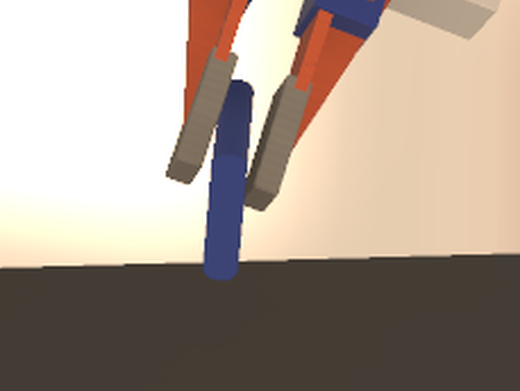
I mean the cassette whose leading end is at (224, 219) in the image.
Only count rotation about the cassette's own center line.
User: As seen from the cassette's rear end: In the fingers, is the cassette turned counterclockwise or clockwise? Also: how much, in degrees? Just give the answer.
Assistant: clockwise, 16.3°
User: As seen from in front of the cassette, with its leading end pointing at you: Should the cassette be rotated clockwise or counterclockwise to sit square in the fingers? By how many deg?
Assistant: clockwise, 16.3°
